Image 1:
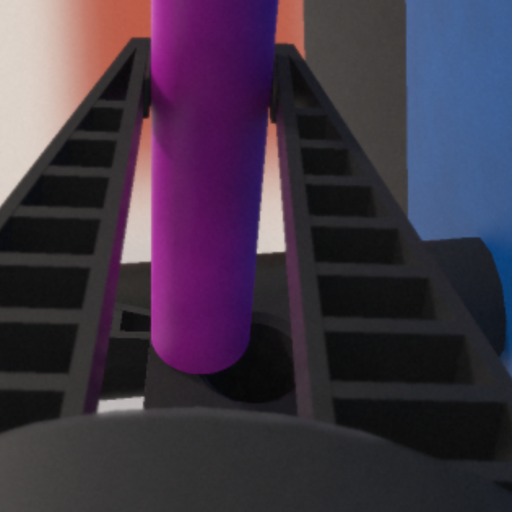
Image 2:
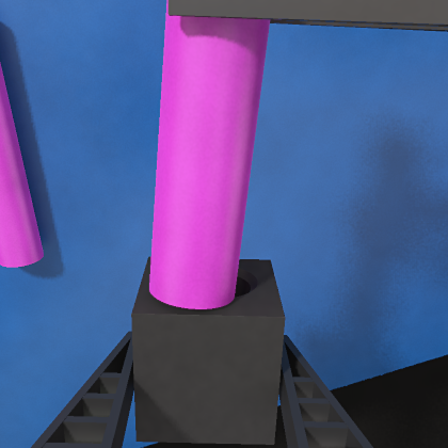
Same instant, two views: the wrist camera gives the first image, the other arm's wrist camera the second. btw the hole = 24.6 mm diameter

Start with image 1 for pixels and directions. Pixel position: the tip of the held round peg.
(200, 331)

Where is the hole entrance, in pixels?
(253, 355)

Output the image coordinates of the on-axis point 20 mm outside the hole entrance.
(258, 292)

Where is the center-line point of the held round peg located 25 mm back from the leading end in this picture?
(203, 258)

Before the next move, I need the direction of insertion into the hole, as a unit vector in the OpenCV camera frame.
[-0.05, 0.89, 0.45]

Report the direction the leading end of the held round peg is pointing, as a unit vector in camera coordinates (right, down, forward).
[-0.06, 0.85, 0.52]

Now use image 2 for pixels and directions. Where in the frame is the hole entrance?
(210, 280)

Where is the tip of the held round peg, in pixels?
(192, 291)

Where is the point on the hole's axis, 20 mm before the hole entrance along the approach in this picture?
(212, 215)

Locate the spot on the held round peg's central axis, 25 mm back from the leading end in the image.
(200, 203)

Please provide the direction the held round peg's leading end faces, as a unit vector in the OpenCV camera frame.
[-0.10, 0.90, 0.43]

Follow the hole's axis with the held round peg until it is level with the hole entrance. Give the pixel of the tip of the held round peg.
(192, 296)

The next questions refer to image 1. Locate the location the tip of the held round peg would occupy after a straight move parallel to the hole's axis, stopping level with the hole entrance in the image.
(200, 337)

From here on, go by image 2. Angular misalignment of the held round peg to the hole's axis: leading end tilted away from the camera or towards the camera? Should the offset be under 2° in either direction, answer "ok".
ok

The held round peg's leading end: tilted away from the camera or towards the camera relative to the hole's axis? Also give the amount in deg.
0.0°

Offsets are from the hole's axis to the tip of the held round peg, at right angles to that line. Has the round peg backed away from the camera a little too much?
No

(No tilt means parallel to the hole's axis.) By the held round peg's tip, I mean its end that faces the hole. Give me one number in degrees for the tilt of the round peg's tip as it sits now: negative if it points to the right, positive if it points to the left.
+4.4°

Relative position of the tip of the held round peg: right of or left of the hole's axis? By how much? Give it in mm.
left, 5 mm

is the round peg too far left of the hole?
yes
